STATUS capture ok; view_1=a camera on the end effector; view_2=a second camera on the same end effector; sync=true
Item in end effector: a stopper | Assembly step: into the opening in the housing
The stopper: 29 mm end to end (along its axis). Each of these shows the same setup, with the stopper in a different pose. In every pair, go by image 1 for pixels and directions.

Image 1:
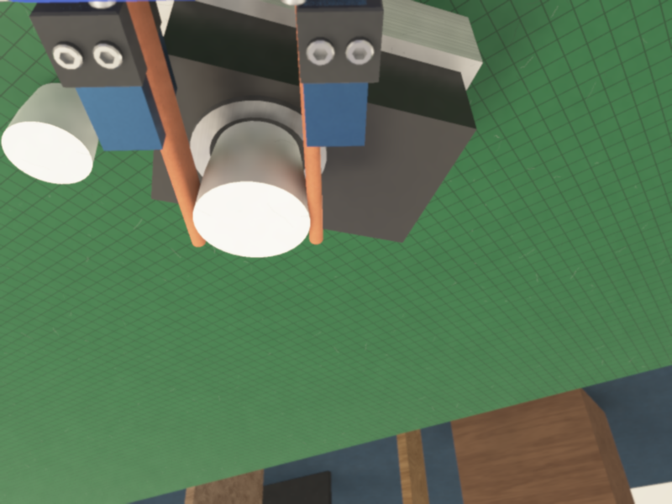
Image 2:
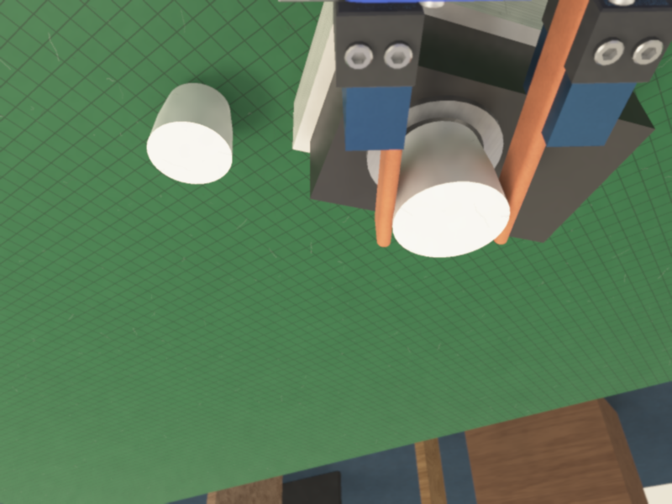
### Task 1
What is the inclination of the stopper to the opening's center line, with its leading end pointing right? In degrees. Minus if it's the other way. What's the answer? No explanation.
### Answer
0

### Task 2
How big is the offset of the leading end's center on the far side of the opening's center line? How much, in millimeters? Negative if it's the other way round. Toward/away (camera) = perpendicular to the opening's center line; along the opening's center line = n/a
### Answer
-2.6

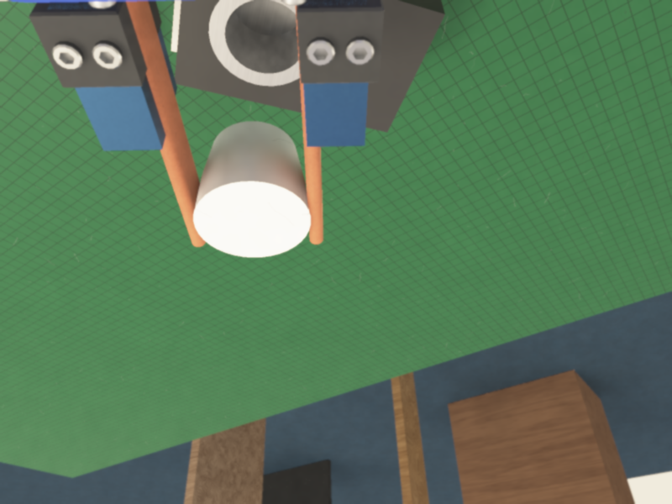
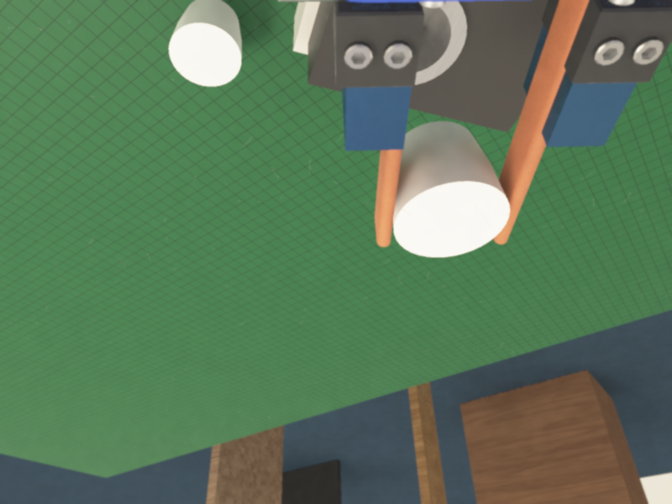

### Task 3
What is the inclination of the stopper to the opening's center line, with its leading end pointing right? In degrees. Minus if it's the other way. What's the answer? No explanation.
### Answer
-2

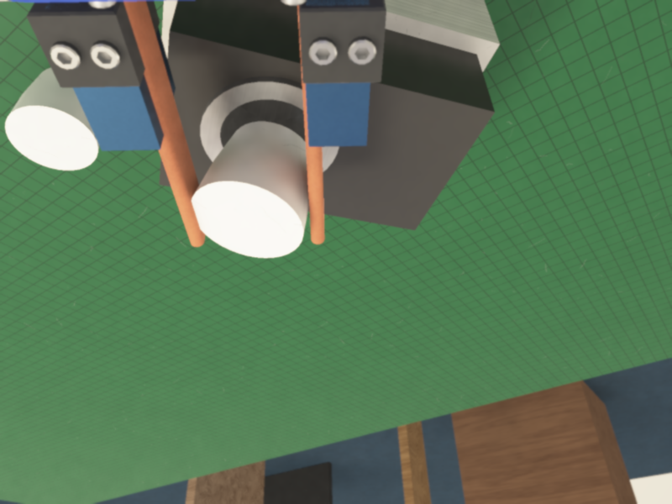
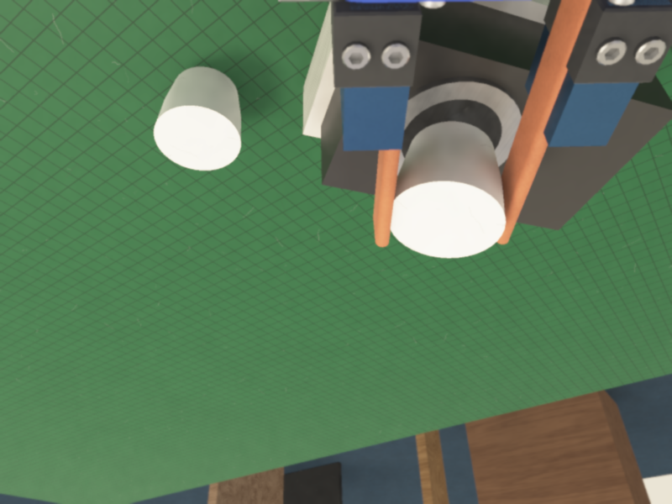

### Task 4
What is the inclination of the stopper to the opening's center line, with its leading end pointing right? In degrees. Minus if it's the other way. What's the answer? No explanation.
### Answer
12

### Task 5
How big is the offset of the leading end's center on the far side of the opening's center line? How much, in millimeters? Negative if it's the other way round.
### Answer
3.5

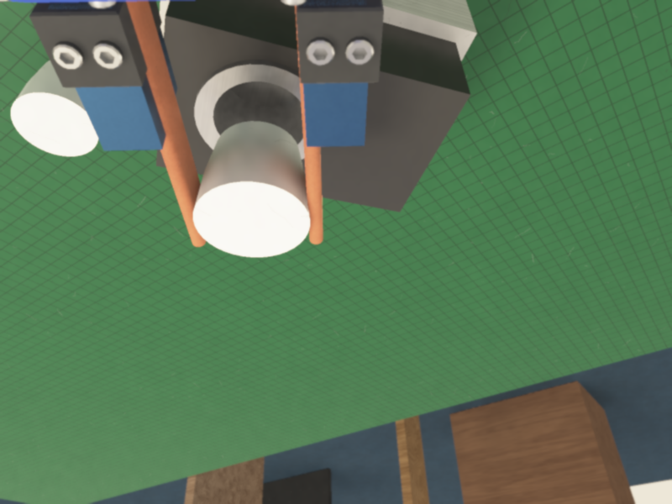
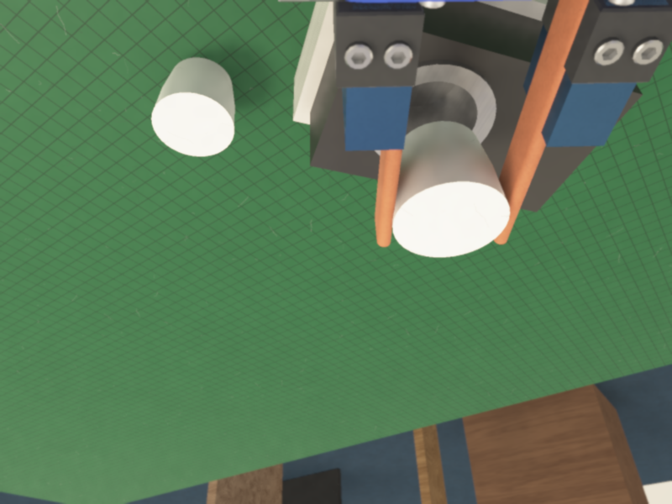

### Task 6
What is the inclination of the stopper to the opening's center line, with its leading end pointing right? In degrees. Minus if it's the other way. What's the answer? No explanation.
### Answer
0

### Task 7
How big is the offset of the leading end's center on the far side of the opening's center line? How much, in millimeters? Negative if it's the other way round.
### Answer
0.0

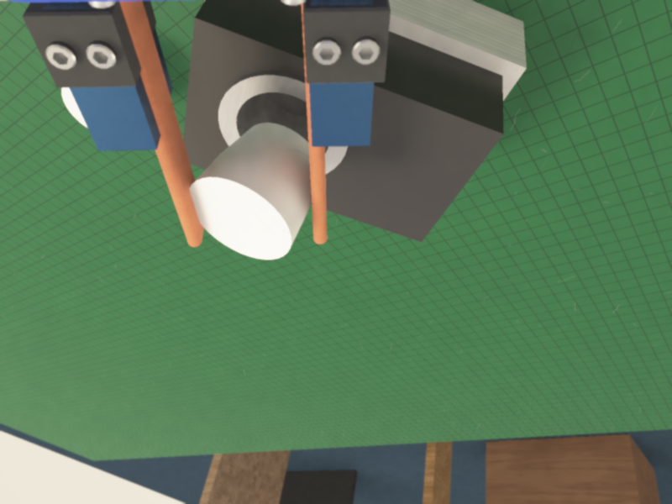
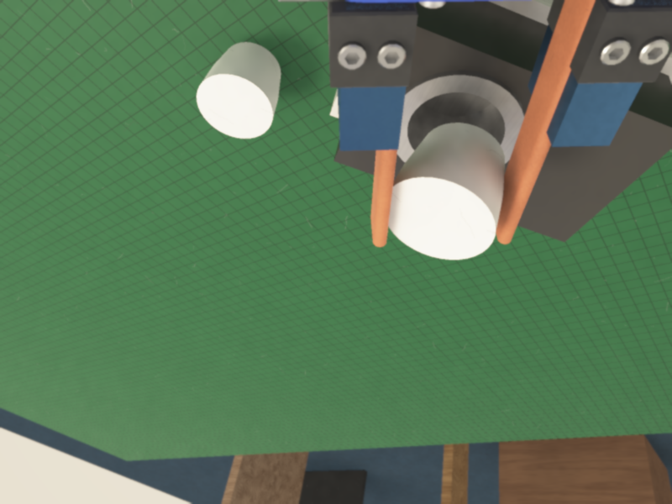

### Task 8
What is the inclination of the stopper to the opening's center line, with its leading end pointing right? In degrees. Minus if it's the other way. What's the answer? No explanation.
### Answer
12

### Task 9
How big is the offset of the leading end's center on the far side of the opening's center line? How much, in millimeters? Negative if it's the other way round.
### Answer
-0.9

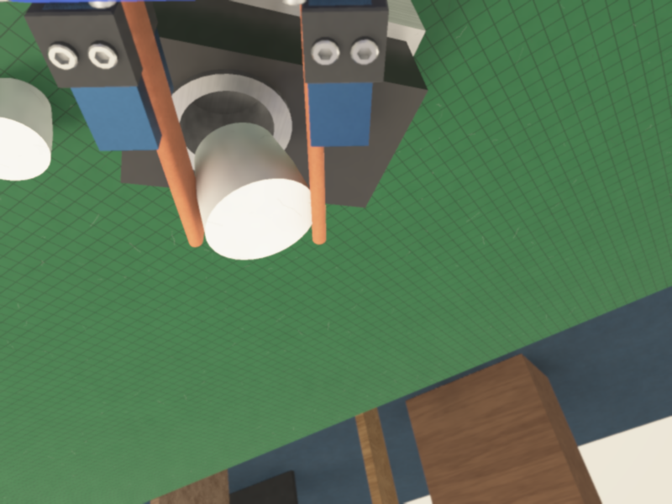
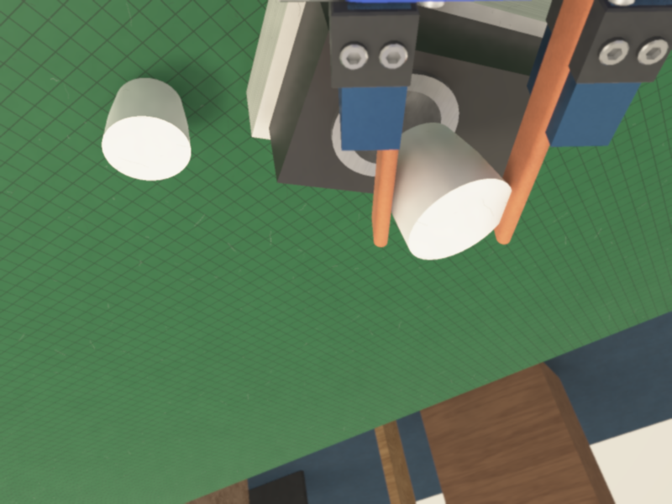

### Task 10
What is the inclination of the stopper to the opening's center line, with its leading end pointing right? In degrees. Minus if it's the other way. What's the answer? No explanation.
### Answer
-12

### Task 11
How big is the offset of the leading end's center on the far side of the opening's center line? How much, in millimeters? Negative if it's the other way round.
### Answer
-3.1
